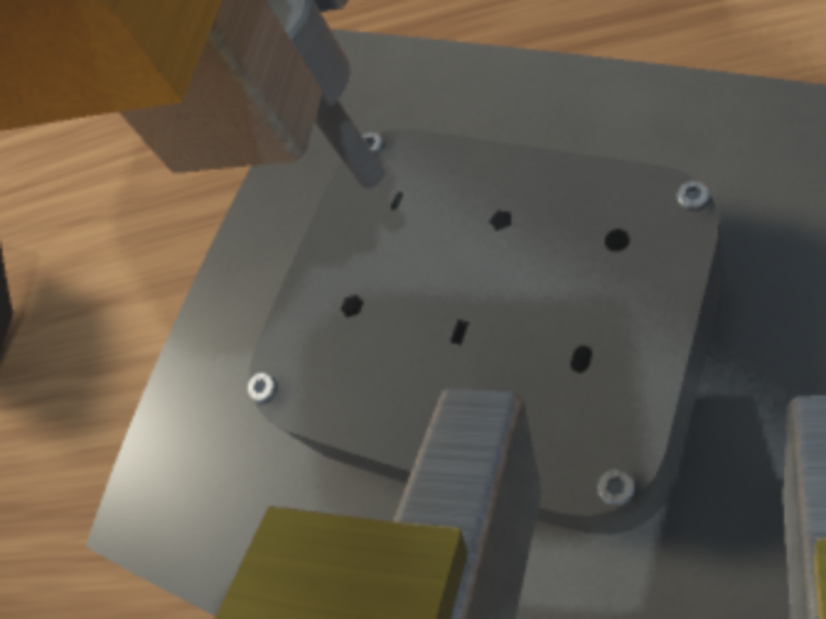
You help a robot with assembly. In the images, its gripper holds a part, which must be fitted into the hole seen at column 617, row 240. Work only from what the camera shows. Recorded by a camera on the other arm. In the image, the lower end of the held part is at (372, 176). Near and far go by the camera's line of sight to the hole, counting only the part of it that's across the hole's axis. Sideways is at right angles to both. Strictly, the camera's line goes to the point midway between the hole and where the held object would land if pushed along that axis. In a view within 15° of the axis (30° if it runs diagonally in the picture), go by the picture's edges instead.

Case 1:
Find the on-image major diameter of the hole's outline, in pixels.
26 px
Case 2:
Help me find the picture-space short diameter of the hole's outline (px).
23 px
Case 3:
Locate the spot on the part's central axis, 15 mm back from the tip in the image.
(327, 113)
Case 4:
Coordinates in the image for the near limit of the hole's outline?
(623, 250)
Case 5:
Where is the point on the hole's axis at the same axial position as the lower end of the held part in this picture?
(577, 118)
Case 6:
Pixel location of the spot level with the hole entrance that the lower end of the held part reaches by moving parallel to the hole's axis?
(448, 286)
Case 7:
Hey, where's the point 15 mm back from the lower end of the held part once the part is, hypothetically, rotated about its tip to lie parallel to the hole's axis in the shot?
(328, 109)
